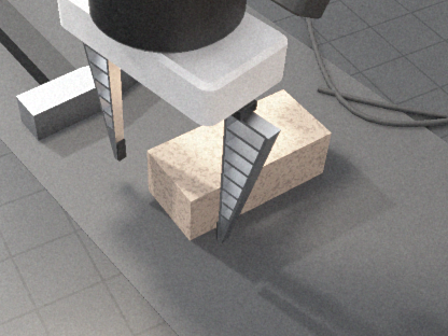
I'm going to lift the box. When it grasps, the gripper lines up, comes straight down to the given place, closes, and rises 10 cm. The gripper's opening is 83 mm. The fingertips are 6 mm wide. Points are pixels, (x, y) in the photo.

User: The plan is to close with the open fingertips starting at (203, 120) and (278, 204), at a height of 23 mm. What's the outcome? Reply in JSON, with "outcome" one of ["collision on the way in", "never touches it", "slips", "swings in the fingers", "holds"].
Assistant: {"outcome": "holds"}
